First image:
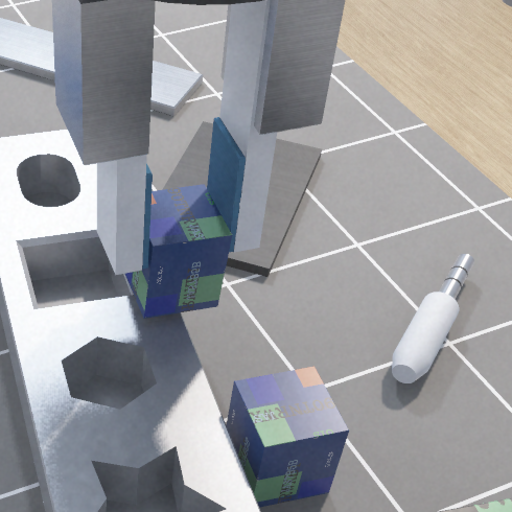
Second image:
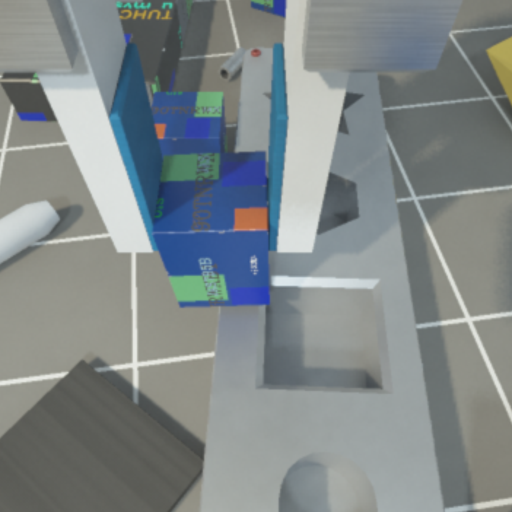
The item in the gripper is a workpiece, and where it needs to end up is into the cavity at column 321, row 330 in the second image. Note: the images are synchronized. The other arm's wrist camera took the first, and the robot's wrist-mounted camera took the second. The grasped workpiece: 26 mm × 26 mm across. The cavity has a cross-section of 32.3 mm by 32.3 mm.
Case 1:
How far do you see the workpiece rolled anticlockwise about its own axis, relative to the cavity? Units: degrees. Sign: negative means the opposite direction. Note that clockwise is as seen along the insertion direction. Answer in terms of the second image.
+3
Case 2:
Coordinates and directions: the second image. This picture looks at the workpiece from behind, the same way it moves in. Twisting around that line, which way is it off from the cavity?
Counterclockwise.
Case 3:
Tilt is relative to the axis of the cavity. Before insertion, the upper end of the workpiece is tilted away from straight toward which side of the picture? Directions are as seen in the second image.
Left
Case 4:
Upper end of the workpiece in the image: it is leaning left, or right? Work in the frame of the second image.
left
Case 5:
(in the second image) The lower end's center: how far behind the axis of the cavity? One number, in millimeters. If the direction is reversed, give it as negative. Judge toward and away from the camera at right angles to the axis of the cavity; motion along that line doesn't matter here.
+17.9
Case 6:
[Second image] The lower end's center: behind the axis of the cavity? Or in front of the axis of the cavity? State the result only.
Behind
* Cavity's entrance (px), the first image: (75, 266)
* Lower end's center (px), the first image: (168, 286)
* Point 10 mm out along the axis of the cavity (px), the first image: (75, 244)
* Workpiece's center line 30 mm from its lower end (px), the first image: (179, 217)
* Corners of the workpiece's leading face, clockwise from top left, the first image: (121, 266), (192, 256), (217, 306), (143, 318)
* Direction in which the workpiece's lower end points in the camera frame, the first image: [-0.04, 0.66, 0.75]
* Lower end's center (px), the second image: (226, 270)
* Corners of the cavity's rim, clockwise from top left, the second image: (266, 281), (374, 284), (384, 386), (262, 381)
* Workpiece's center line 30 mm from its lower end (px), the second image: (212, 194)
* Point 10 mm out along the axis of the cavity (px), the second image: (326, 312)
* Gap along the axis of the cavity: 1.9 mm
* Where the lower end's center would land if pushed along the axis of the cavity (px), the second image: (226, 273)
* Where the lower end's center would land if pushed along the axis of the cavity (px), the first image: (168, 290)
